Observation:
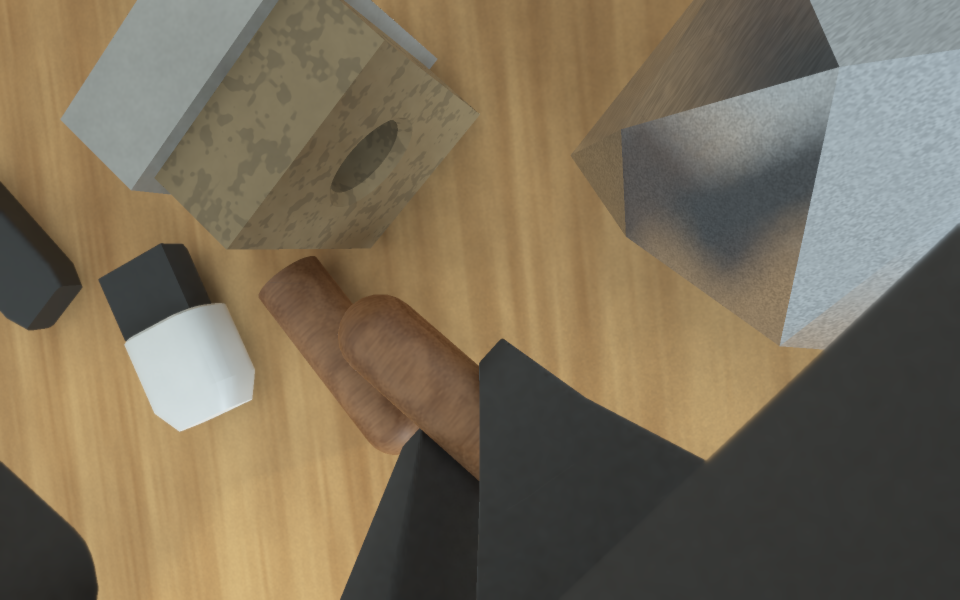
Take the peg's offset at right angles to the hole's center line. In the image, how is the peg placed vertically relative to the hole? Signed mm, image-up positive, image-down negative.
-21 mm
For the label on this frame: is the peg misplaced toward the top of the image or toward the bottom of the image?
Bottom
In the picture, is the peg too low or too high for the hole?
It's too low in the picture.
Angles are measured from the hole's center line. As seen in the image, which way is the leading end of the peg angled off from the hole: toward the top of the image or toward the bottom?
bottom
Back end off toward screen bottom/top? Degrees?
Toward screen top, 3°
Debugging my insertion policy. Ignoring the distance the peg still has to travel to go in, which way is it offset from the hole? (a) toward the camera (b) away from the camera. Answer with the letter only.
b
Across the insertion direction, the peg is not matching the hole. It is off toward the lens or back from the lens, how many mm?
Back from the lens, 11 mm.
